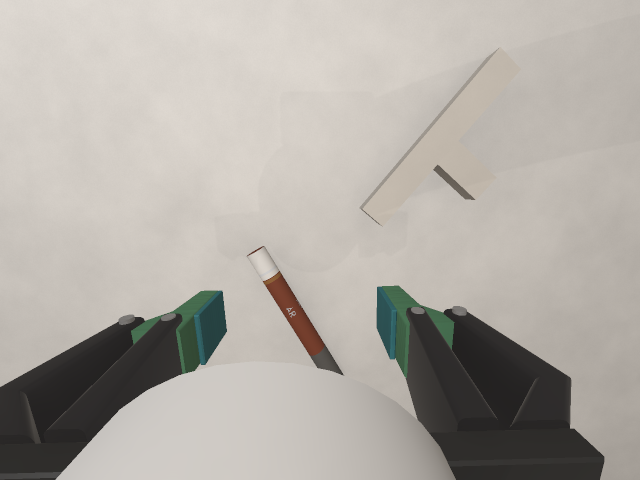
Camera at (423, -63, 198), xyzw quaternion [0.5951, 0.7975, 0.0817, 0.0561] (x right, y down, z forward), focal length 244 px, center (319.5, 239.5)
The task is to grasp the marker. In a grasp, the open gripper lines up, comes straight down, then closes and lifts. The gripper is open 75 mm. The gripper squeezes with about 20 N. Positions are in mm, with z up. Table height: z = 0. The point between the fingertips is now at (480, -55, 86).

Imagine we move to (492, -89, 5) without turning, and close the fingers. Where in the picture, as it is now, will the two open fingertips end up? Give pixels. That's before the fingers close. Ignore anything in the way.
(218, 266) and (310, 263)

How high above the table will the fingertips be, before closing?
5 mm

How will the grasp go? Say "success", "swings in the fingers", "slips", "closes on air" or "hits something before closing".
success

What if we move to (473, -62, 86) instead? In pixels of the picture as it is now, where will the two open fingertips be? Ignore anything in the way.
(214, 294) and (367, 290)

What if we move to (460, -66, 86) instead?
(213, 267) and (370, 263)
